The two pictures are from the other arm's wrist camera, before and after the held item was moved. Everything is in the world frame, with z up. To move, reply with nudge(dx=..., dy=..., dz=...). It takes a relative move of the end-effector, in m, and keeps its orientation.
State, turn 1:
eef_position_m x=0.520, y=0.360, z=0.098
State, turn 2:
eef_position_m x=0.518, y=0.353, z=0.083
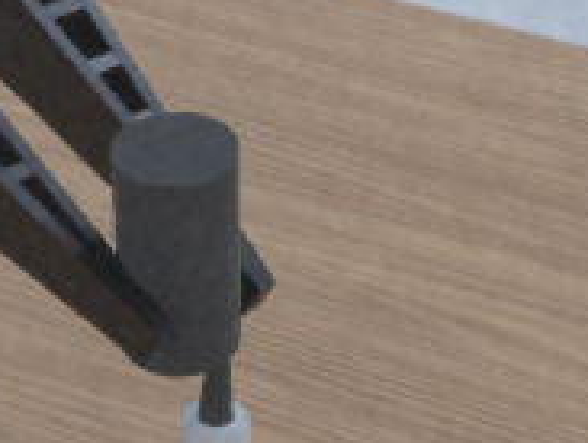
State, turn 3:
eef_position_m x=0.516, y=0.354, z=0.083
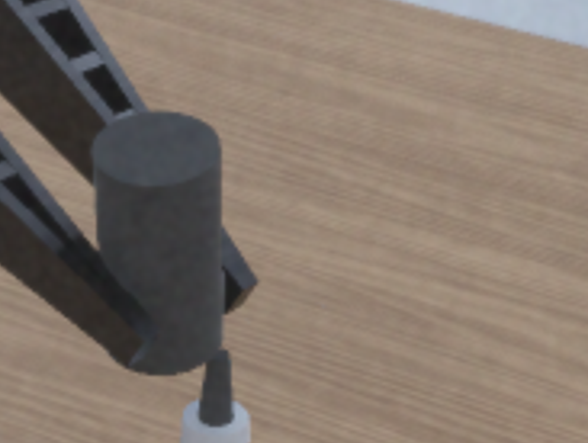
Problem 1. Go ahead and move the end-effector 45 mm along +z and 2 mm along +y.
nudge(dx=0.000, dy=0.002, dz=0.045)
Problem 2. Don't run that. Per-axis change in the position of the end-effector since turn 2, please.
x=-0.002, y=0.001, z=0.000
